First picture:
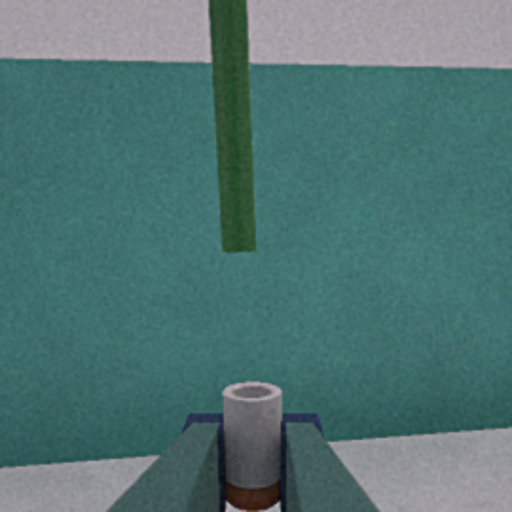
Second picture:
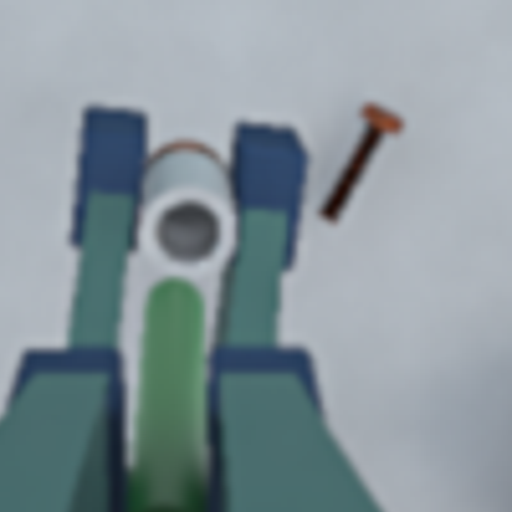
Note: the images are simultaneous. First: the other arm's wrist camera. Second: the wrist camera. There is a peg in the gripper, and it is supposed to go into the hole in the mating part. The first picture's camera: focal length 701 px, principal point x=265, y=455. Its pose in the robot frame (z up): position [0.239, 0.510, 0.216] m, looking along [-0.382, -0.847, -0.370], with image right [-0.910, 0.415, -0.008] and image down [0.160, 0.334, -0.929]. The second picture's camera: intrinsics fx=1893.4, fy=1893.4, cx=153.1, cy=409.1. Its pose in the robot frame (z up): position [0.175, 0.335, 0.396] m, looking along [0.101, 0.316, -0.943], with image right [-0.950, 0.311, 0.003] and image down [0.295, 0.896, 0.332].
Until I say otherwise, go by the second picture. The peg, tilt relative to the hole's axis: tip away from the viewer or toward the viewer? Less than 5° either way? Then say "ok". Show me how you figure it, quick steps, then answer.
If it were straight, the peg would be seen about 18° from end-on
It's seen about 16° from end-on
Its rear end leans 18 - 16 = 2° toward the viewer, so its tip points away from the viewer
=> ok
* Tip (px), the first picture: x=239, y=251
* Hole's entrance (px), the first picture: x=252, y=391
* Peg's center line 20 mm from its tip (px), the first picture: x=233, y=127
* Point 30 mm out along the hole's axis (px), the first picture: x=251, y=230
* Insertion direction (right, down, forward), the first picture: [0.00, 0.91, 0.40]
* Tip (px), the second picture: x=174, y=305
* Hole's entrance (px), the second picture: x=188, y=233
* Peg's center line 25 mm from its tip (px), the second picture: x=171, y=377
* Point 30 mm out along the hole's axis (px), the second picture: x=195, y=314
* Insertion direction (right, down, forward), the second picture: [-0.01, -0.37, 0.93]
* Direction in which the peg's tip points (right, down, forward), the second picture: [0.02, -0.32, 0.95]
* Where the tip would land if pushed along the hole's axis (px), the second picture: x=170, y=234
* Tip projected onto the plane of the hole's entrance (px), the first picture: x=241, y=391

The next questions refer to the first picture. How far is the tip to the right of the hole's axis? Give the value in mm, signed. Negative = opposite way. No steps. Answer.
-2.1

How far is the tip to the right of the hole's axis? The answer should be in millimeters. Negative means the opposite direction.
-2.1

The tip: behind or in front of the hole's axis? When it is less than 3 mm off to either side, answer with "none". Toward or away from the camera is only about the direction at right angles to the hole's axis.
none
